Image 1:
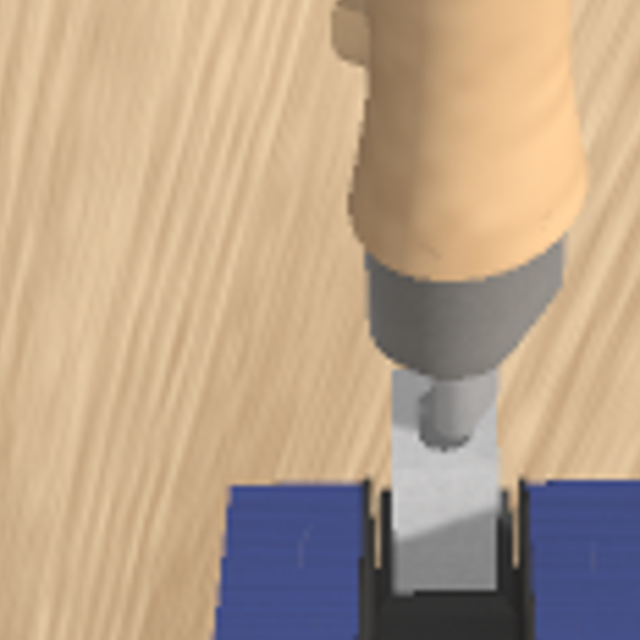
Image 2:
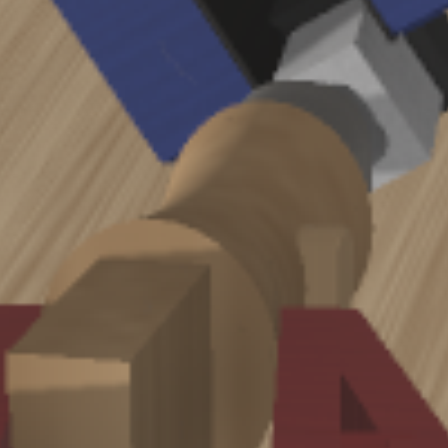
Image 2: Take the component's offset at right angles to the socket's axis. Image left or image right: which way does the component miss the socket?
Image left
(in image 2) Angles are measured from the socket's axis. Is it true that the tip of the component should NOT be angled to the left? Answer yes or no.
no
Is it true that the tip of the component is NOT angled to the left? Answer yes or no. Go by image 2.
yes
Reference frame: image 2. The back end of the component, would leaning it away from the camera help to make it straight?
Yes
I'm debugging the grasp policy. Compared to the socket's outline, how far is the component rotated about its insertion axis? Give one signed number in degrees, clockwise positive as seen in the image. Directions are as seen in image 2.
31.4°
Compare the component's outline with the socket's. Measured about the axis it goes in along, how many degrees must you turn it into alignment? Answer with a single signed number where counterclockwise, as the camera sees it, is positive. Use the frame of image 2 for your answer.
+31.4 degrees
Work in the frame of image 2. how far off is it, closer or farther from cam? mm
farther, 1.3 mm
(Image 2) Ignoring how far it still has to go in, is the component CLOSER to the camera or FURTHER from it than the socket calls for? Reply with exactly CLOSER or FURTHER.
FURTHER
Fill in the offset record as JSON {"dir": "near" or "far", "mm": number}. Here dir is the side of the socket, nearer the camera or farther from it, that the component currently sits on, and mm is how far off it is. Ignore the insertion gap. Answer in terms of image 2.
{"dir": "far", "mm": 1.3}
